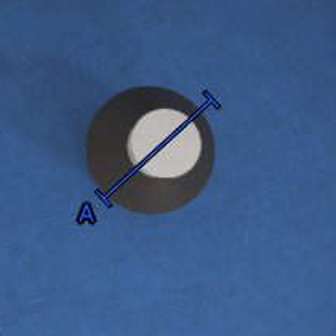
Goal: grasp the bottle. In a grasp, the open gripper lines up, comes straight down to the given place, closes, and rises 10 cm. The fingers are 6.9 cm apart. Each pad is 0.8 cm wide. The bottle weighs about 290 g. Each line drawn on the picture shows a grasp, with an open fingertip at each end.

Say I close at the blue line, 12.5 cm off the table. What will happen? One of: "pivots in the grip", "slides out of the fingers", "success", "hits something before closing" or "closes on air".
success
